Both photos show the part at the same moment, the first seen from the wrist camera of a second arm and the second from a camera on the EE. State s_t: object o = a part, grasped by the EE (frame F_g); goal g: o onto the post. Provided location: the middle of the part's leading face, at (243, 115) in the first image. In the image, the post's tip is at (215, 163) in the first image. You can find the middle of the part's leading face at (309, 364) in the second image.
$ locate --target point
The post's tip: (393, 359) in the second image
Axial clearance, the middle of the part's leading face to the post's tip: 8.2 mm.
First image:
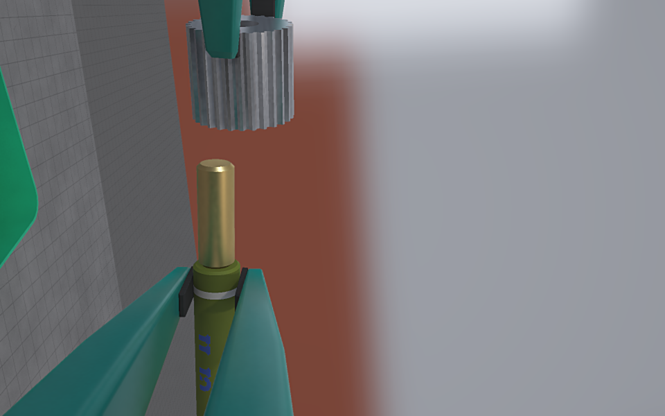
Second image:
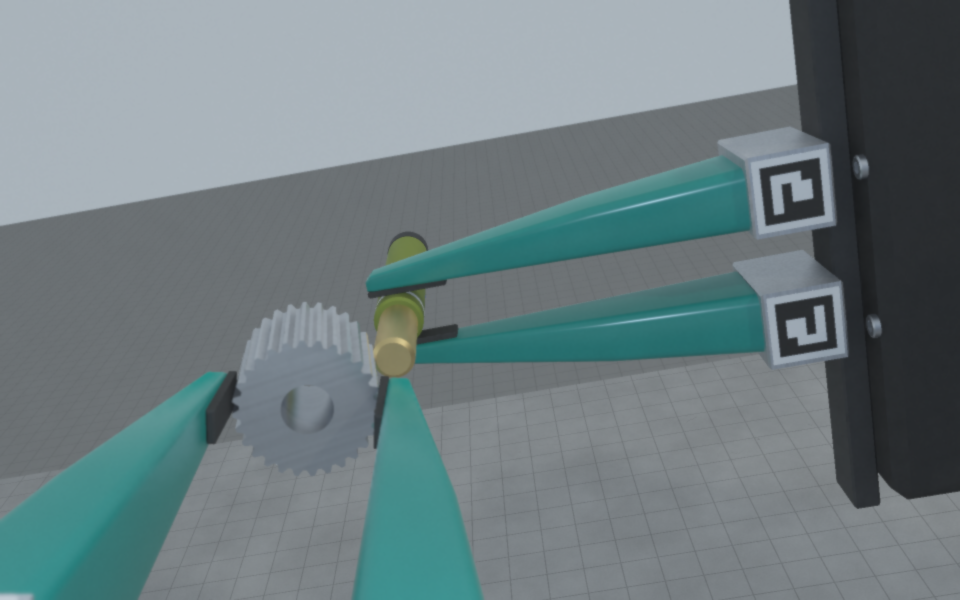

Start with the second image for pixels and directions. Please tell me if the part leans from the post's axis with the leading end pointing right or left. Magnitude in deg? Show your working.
Leading end at (309, 364)
20 mm back along its center line: (307, 406)
If it were straight, that would be at (294, 405)
The difference has a component of 13.3 px right
At about 6.06 px/mm, that's 13.3 / 6.06 = 2.2 mm
Its rear end leans asin(2.2 / 20) = 6° that way, so its leading end points left
Final answer: Left, 6°
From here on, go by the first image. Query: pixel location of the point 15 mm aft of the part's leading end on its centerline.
(241, 52)
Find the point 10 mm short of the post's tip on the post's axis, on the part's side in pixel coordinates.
(214, 118)
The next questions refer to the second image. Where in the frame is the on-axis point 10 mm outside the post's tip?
(391, 377)
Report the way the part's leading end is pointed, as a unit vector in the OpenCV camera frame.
[-0.15, -0.28, 0.95]
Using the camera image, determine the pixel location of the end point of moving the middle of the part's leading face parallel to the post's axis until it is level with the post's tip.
(314, 350)
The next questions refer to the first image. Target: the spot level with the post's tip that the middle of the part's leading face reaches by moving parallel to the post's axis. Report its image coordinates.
(243, 148)
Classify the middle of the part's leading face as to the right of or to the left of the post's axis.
Right
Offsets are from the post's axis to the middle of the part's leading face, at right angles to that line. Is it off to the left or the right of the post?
right
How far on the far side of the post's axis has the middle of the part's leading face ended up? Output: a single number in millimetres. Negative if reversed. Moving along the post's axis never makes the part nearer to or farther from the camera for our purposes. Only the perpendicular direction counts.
13.9
